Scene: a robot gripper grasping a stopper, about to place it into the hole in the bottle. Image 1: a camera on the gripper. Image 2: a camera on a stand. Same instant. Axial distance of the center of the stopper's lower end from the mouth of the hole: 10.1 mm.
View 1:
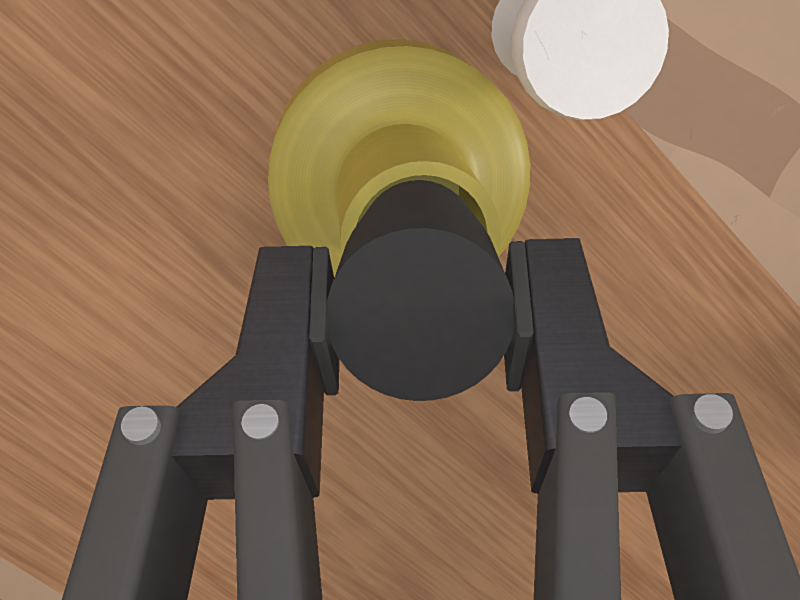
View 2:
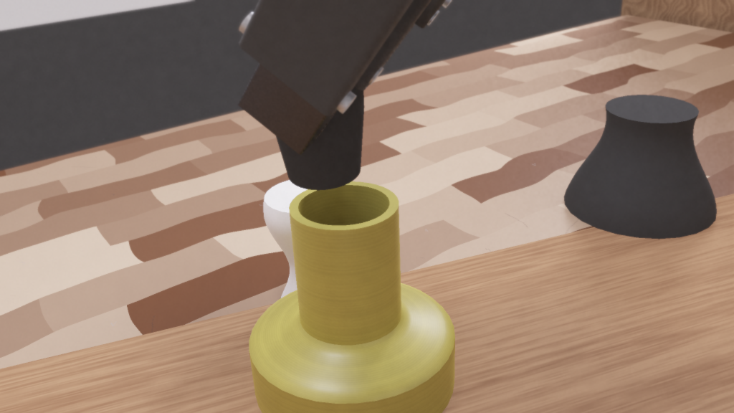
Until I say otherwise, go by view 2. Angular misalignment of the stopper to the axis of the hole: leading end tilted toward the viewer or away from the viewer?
away
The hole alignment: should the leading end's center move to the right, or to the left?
right
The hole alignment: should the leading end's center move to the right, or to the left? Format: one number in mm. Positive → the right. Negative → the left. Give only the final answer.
5
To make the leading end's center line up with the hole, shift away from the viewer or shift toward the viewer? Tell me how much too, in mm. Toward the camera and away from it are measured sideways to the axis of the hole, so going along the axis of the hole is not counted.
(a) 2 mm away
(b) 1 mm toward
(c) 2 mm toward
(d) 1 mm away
b
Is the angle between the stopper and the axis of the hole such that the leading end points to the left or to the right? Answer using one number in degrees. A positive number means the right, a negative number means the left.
2
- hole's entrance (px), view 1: [421, 241]
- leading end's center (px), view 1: [418, 234]
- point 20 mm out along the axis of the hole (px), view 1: [434, 278]
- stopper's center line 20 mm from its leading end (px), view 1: [419, 275]
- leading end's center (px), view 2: [324, 171]
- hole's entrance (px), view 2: [343, 204]
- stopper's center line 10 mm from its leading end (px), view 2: [320, 139]
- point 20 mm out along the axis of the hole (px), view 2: [339, 137]
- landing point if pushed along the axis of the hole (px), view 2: [326, 204]
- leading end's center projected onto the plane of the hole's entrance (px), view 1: [412, 218]
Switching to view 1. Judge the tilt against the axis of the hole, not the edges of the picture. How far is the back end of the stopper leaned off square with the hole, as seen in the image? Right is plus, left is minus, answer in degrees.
-6°
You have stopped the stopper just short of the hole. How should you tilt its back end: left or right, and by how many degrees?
Right, 6°
